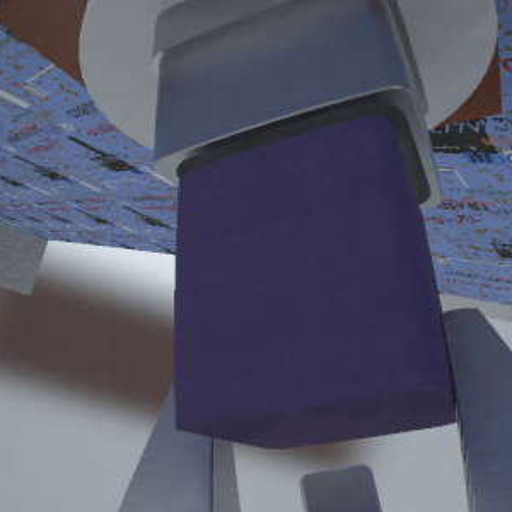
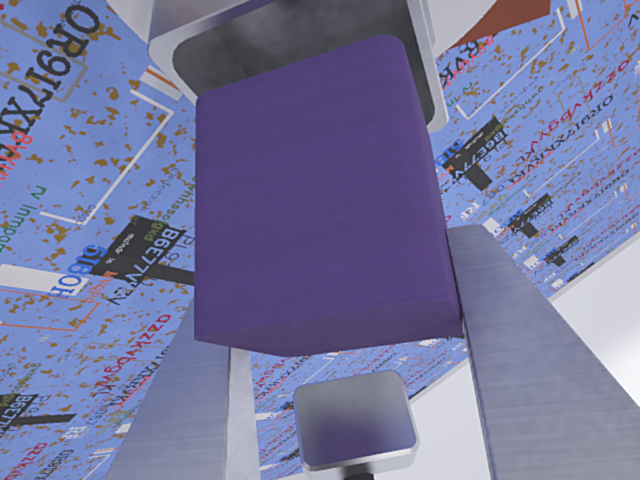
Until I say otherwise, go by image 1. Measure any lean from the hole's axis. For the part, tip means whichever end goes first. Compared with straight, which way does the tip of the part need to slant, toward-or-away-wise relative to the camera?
Toward the camera

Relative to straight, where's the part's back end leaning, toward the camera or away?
It's leaning toward the camera.

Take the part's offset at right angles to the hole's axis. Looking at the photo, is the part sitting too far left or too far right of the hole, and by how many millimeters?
Too far left, 1.3 mm

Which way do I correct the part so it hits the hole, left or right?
right

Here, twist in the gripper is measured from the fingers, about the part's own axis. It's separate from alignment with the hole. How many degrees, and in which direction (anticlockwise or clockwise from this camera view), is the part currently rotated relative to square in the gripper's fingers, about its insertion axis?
4.7°, anticlockwise

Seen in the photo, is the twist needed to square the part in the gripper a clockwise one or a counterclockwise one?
It's a clockwise twist.

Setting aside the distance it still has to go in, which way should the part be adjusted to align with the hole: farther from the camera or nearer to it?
Farther
